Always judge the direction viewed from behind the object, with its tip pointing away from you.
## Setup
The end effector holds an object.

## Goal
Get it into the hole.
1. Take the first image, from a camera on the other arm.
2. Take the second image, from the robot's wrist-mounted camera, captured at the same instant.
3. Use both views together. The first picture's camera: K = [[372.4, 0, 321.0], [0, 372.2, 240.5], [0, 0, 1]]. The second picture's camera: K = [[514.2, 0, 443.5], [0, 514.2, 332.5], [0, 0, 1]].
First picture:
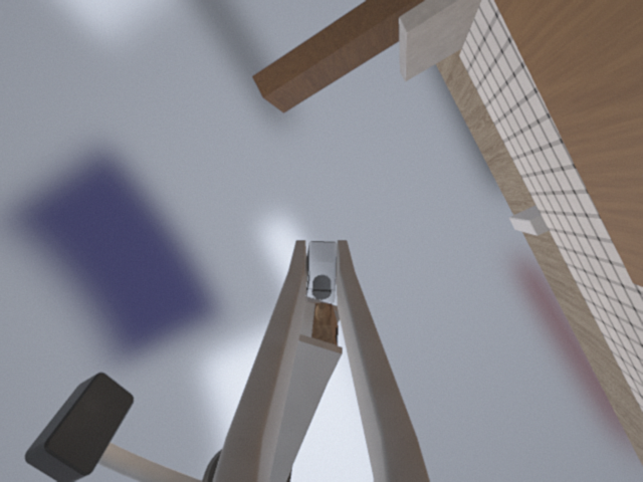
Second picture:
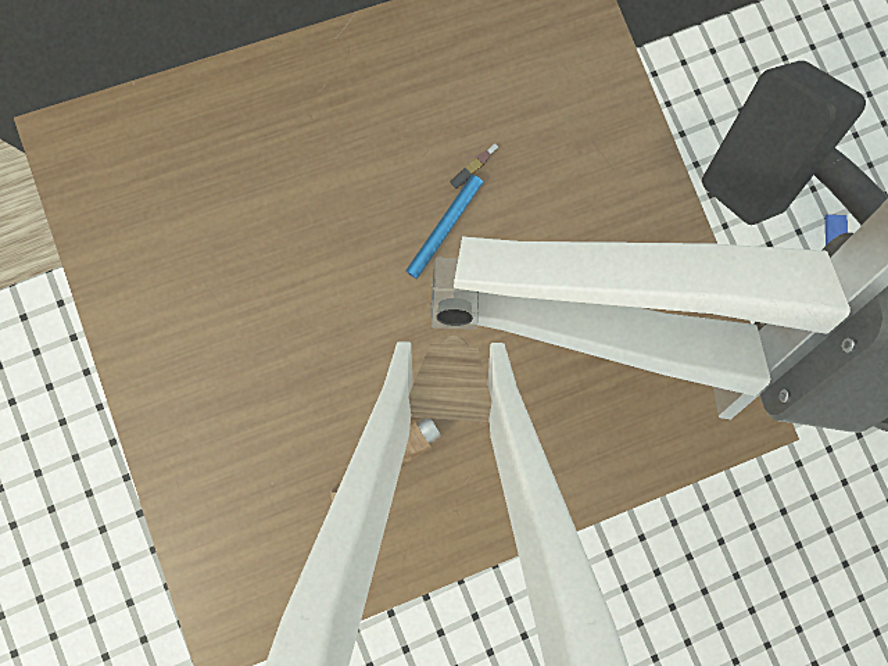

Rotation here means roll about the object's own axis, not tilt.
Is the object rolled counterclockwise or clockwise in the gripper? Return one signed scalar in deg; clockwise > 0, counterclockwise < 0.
0
